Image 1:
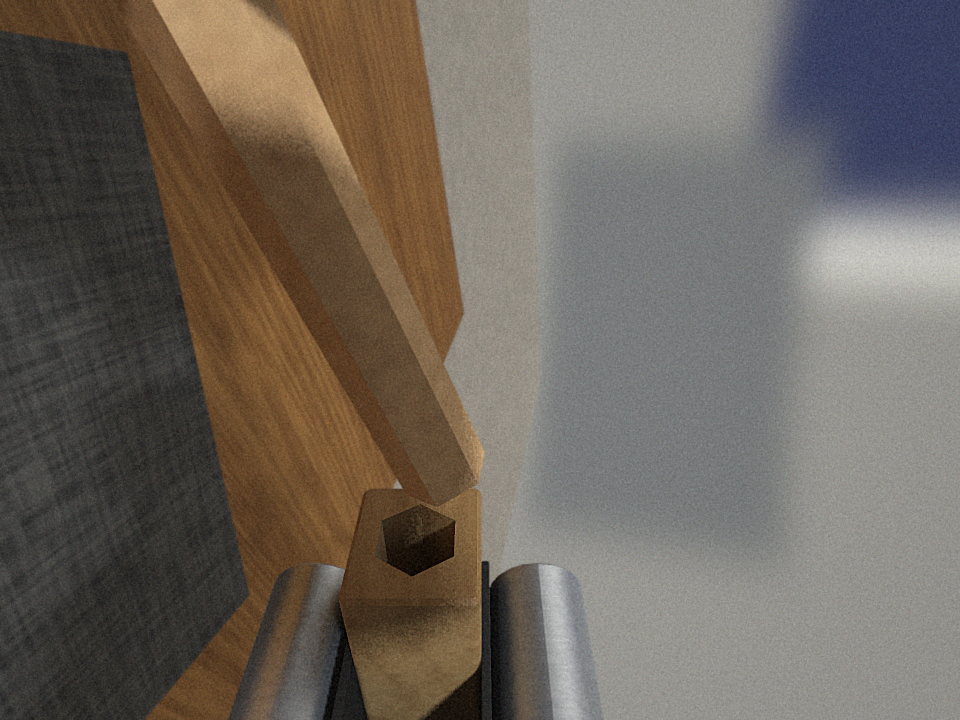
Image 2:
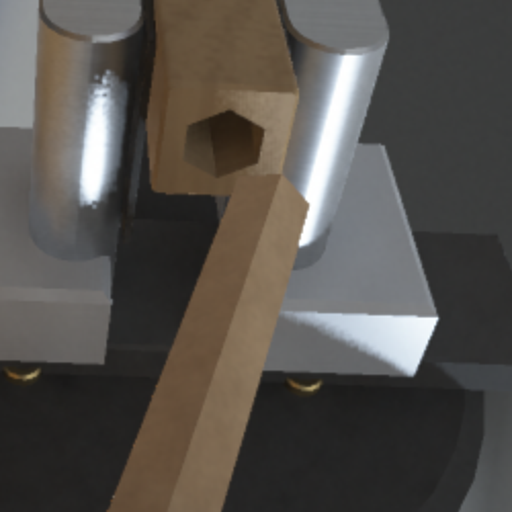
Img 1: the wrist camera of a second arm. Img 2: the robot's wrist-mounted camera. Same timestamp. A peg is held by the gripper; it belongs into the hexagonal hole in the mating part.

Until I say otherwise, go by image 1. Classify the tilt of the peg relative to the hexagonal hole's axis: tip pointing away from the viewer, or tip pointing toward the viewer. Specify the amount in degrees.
Toward, 4.5°

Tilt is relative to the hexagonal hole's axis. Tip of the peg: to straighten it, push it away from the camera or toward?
Away

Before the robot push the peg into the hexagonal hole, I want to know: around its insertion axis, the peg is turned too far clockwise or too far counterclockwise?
Too far clockwise

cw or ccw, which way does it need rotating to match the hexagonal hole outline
ccw

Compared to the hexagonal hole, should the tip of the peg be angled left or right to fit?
Left.

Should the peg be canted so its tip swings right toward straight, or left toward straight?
Left

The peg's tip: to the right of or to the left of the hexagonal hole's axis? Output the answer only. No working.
Right
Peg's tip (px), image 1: [445, 473]
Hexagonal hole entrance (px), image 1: [416, 537]
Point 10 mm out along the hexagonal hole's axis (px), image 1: [408, 455]
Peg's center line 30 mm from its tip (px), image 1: [246, 93]
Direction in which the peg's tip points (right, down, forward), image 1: [0.34, 0.80, 0.49]
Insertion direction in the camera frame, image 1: [0.00, 0.84, 0.54]
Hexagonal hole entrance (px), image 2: [223, 144]
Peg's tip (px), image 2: [268, 205]
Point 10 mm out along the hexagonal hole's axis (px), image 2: [235, 221]
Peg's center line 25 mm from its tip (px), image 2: [191, 430]
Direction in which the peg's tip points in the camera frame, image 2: [0.33, -0.56, 0.76]
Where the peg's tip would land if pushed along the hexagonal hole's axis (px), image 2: [256, 145]
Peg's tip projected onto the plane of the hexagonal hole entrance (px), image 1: [448, 536]
